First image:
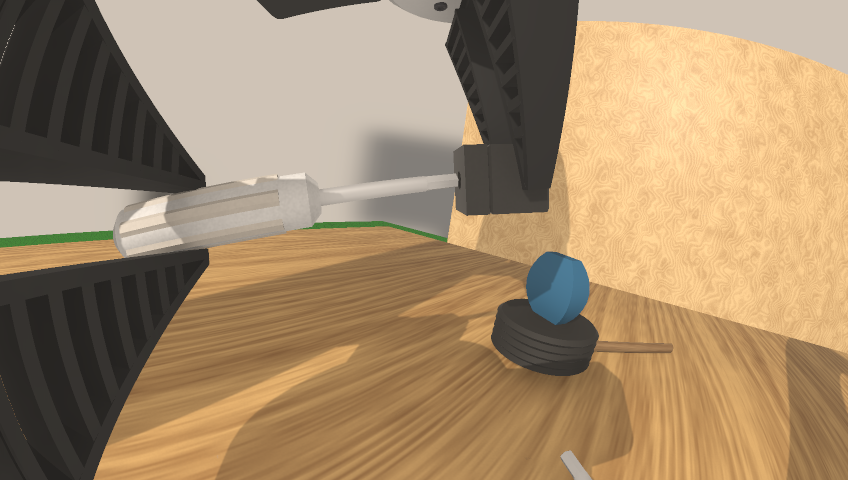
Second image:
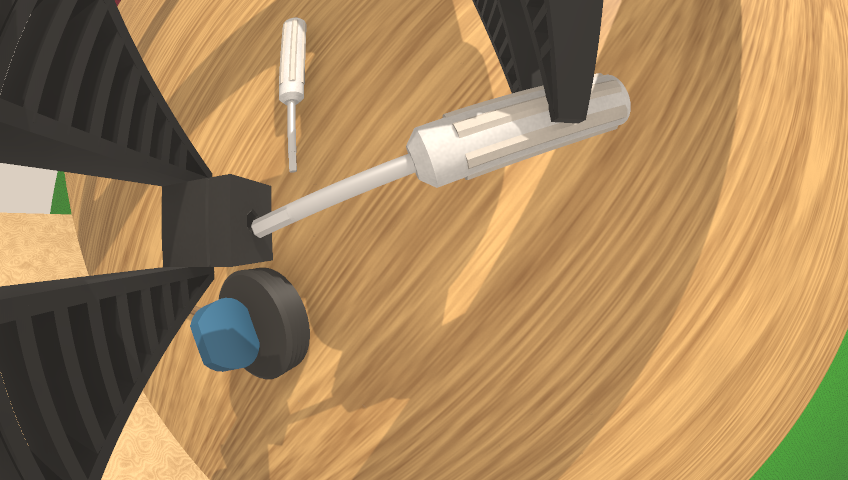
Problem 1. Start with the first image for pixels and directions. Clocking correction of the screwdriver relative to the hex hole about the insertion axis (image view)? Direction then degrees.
CW 7.6 deg
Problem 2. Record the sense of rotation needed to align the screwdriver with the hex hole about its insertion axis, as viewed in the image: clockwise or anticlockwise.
clockwise
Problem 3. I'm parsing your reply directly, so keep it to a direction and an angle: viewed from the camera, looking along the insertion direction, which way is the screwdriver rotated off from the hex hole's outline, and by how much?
counterclockwise 7.6°
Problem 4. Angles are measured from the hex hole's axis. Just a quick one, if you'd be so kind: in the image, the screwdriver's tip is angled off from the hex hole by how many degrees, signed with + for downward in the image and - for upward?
-3.2°
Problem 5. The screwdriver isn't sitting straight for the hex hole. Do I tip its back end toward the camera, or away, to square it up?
Away
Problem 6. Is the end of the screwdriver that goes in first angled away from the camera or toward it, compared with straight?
away
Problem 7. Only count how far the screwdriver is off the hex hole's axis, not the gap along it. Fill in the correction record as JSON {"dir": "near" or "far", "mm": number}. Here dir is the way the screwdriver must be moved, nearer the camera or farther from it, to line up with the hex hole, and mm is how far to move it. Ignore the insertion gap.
{"dir": "near", "mm": 2.0}
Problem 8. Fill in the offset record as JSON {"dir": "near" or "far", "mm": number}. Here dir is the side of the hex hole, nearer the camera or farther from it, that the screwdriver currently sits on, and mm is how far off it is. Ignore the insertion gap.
{"dir": "far", "mm": 2.0}
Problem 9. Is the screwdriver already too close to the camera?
No
